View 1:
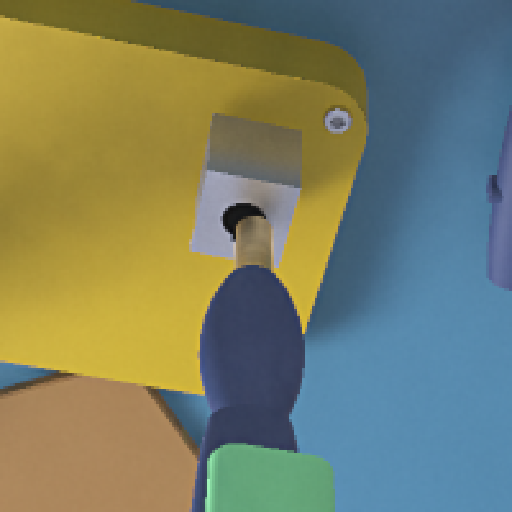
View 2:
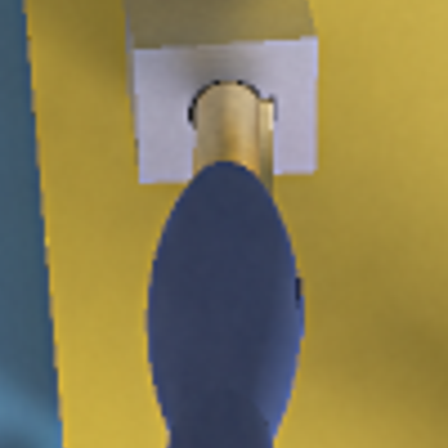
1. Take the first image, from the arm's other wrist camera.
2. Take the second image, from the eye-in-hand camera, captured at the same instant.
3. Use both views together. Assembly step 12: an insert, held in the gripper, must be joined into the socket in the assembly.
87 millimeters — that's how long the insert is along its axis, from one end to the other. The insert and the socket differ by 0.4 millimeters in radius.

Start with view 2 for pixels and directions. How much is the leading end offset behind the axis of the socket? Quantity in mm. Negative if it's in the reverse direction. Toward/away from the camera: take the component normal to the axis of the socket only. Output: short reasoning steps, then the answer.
View 2: leading end at [228, 109], socket at [226, 112]
View 1: leading end at [254, 231], socket at [244, 220]
Let g be the gap along the axis, d the offset away from view 2's camera, and s the offset to the right in view 2
s ≈ 0.2 mm
In view 2 it looks -0.2 mm out along the axis: 0.57 g + 0.82 d = -0.2
In view 1 it looks 1.7 mm across the axis (right is positive): -1.0 d + 0.01 s = 1.7
Solving: g = 2.1 mm, d = -1.7 mm
Answer: -1.7

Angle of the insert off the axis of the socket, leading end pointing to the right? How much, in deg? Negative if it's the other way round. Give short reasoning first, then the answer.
Leading end at [228, 109]
30 mm back along its center line: [223, 324]
If it were straight, that would be at [268, 325]
The difference has a component of 43.8 px to the left
At about 12.75 px/mm, that's 43.8 / 12.75 = 3.4 mm
Its rear end leans asin(3.4 / 30) = 7° that way, so its leading end points to the right
Answer: 7

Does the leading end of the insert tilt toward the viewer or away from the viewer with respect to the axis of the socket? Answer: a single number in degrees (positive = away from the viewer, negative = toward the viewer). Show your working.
Leading end at [228, 109]
30 mm back along its center line: [223, 324]
If it were straight, that would be at [268, 325]
The difference has a component of 7.9 px toward the viewer
At about 9.75 px/mm, that's 7.9 / 9.75 = 0.8 mm
Its rear end leans asin(0.8 / 30) = 2° that way, so its leading end points away from the viewer
Answer: 2
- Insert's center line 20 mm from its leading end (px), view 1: [252, 311]
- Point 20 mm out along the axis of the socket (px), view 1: [237, 310]
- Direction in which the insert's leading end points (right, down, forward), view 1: [-0.01, -0.68, 0.73]
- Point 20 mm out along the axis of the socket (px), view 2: [252, 248]
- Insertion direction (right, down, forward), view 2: [-0.12, -0.68, 0.73]
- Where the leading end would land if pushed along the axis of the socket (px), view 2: [226, 96]
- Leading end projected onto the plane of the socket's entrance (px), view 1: [255, 222]
